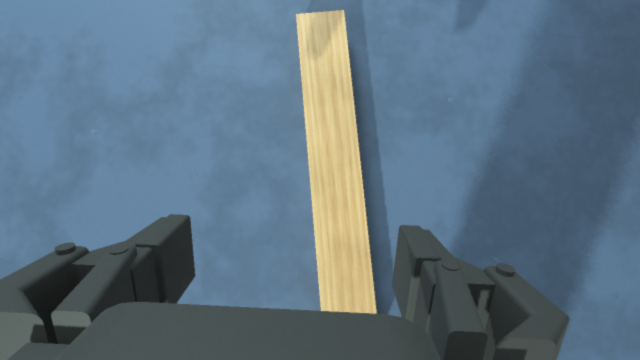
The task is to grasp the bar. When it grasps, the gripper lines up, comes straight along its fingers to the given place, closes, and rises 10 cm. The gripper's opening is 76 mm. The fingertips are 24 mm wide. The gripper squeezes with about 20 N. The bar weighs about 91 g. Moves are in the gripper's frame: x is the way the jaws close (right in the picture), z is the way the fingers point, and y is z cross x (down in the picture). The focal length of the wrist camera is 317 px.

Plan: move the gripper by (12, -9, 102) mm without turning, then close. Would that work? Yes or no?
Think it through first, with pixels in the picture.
Open fingertips: (270, 161) and (383, 166)
Their height above the table: 10 mm
Way in: clear.
The fingers overlap it by 17 mm from their tips.
Width at the pads: 36 mm
Once gripped, the pads press on it about 5° from head-on.
Weight: about 91 g
Center of mass: (334, 175)
The pads can hold that.
Answer: Yes

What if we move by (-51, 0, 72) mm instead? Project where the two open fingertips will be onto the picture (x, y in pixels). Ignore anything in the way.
(158, 183) and (285, 189)

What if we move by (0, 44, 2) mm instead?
(203, 337) and (382, 347)

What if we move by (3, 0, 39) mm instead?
(231, 208) and (385, 215)

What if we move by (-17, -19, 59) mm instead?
(204, 159) and (345, 165)

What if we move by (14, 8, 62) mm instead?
(262, 206) and (395, 213)

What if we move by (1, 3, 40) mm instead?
(229, 213) and (380, 220)
